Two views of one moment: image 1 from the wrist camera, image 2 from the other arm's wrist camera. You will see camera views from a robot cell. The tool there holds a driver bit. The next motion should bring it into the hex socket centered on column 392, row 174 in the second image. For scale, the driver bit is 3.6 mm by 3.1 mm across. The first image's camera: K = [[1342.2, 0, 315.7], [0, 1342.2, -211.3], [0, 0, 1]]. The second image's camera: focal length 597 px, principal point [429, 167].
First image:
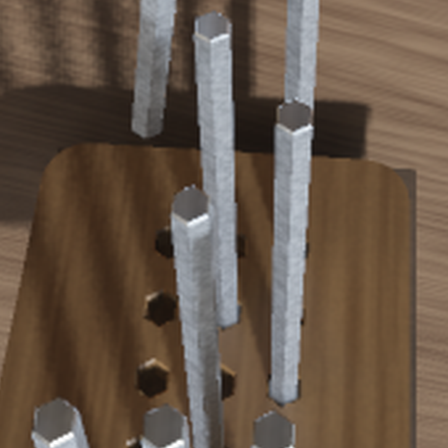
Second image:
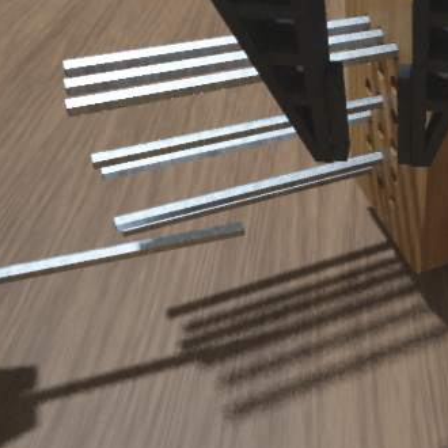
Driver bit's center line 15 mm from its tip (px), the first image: [154, 49]
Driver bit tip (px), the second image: [243, 228]

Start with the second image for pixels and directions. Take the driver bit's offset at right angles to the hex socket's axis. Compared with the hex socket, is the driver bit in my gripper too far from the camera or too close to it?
It's too far from the camera.

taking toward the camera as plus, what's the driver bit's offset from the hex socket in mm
-3 mm

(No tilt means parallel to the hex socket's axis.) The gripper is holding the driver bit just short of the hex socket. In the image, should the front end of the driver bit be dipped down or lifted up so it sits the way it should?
up

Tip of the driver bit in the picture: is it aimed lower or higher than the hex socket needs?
lower

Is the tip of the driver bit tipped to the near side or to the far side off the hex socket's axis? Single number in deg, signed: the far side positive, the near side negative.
-4

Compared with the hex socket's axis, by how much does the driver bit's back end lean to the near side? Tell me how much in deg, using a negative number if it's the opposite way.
-4
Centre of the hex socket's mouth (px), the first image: [161, 308]
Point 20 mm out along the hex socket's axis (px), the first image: [151, 236]
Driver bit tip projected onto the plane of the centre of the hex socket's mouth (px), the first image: [165, 275]
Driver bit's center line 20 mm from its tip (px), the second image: [150, 246]
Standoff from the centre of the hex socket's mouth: 38 mm
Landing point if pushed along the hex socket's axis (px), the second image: [392, 187]
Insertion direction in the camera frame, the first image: [-0.03, 0.69, 0.73]
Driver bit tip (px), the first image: [147, 124]
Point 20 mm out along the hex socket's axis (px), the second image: [316, 195]

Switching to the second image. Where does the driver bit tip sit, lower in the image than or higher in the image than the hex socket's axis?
Lower

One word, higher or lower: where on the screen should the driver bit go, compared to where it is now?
higher

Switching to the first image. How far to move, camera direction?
4 mm toward the camera.
